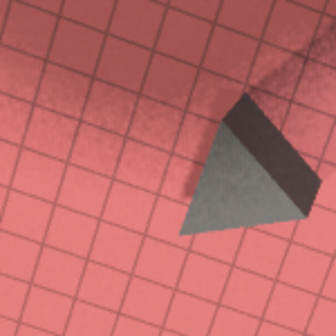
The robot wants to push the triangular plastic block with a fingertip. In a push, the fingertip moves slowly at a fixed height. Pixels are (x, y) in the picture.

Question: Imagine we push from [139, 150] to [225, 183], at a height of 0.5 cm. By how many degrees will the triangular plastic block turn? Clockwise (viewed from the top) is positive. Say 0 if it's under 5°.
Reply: -39
